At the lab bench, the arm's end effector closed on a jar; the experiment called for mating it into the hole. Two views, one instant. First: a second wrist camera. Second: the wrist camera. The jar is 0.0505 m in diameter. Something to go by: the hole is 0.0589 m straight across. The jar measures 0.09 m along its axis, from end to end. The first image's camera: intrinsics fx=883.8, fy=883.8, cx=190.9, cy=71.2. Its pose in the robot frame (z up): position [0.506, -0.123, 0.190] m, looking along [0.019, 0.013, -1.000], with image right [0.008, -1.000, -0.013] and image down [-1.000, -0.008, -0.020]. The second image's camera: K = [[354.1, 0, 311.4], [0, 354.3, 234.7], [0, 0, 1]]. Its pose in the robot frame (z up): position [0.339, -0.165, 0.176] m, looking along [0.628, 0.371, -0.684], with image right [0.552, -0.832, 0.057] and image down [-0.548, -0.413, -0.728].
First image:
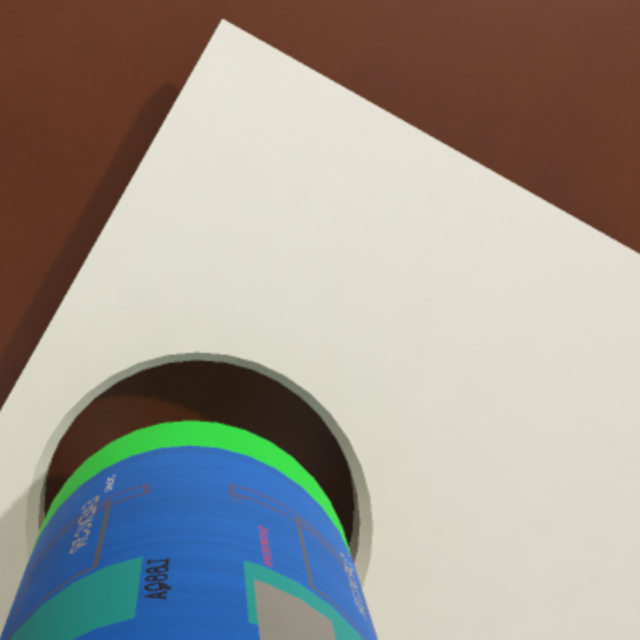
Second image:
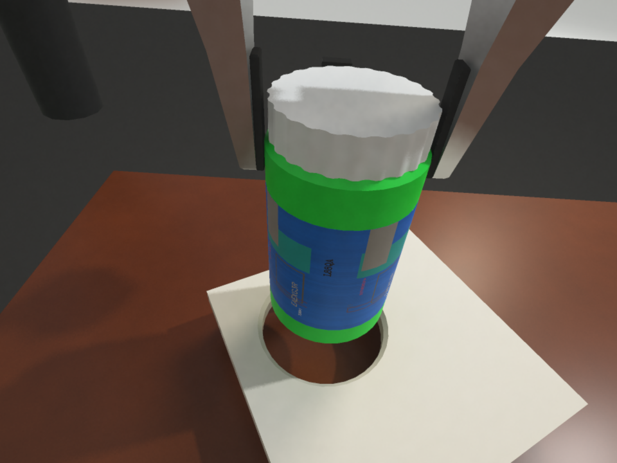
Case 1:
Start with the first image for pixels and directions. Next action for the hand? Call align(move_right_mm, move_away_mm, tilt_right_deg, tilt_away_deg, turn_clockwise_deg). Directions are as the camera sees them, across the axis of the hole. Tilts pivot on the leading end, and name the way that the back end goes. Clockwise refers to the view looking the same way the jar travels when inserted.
align(1.0, 1.6, 0, 0, 0)
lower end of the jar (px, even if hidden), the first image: (191, 574)
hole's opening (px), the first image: (198, 527)
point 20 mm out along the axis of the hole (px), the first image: (198, 589)
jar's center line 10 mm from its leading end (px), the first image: (190, 612)
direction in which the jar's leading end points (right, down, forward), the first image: [0.01, 0.02, 1.00]
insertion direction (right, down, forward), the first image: [0.01, 0.02, 1.00]
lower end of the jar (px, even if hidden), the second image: (326, 295)
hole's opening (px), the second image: (323, 322)
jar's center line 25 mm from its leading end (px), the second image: (331, 257)
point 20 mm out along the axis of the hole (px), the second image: (326, 296)
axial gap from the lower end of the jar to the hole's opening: 18.7 mm
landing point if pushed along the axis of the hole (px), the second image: (323, 318)
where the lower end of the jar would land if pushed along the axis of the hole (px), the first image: (193, 518)

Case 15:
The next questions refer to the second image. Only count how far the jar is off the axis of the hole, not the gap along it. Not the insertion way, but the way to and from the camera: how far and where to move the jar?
1.9 mm closer to the camera
